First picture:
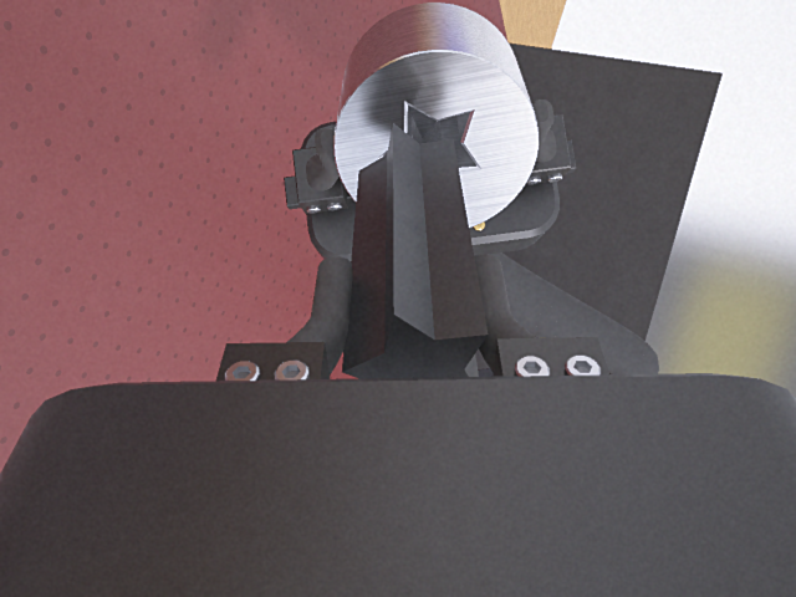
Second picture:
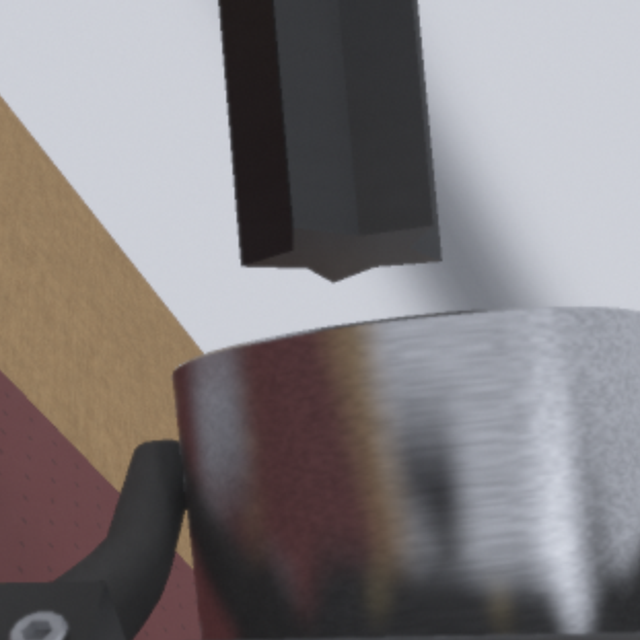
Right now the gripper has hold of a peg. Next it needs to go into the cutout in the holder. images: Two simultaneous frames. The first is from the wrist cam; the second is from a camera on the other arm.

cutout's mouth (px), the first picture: x=432, y=148
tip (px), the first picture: x=410, y=169
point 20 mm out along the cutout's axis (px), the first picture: x=435, y=184
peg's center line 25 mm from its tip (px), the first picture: x=412, y=215
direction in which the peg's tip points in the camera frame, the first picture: [-0.01, -0.64, 0.77]
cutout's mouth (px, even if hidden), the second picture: x=410, y=355
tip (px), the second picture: x=349, y=254
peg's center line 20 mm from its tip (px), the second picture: x=336, y=108
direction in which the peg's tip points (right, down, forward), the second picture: [0.09, 0.99, -0.04]
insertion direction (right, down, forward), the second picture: [0.11, 0.99, 0.01]
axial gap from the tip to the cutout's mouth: 15 mm
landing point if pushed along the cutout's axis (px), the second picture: x=360, y=362
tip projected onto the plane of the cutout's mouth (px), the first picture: x=409, y=143
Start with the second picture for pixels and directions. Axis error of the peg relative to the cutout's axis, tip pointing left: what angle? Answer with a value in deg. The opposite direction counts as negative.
1
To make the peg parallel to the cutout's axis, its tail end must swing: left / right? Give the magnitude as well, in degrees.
1° left
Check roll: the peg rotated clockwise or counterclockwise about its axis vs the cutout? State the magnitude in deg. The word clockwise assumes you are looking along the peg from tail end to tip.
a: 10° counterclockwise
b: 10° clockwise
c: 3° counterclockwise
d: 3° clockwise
b
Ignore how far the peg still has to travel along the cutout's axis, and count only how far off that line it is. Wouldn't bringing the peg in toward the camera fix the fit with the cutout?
Yes
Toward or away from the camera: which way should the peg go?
Toward the camera
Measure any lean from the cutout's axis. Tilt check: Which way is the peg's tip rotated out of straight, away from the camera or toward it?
The tip is rotated 3° toward the camera.
